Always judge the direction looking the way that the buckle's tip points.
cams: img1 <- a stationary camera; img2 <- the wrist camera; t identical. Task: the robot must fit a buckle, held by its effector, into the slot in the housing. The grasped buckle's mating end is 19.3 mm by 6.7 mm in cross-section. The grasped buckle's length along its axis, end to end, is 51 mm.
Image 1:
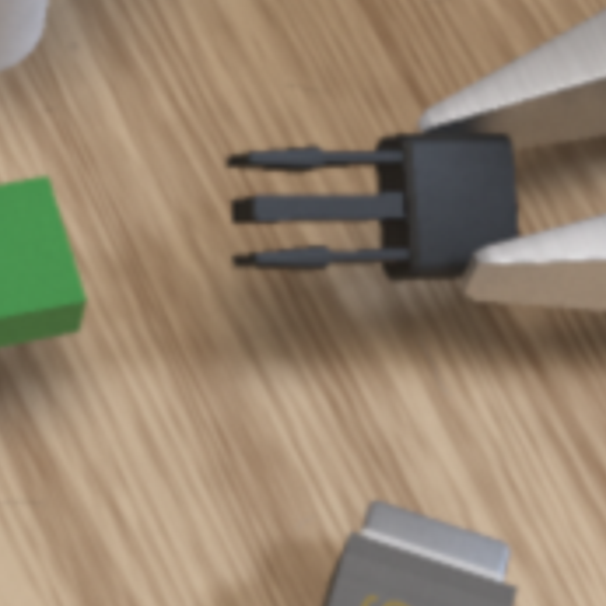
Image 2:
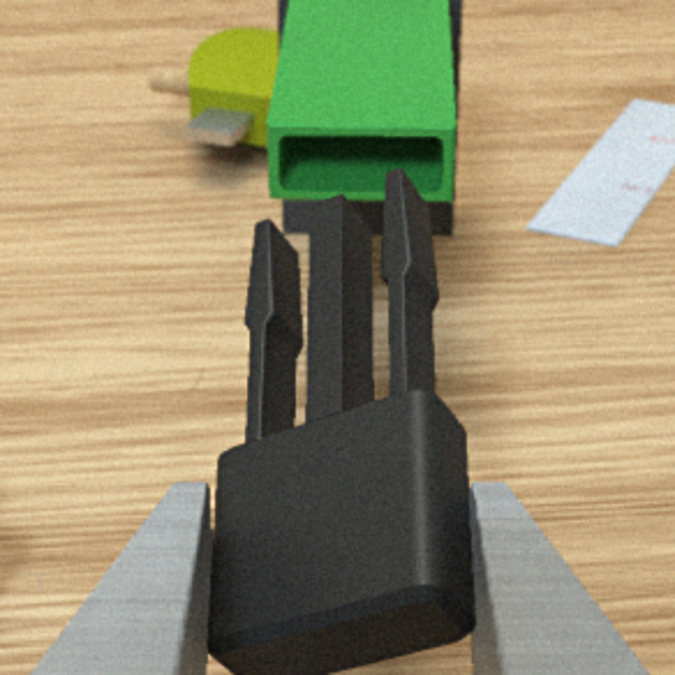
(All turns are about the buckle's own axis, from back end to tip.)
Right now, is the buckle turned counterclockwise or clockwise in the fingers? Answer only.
counterclockwise
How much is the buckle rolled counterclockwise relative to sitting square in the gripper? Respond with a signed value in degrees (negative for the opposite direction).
+28
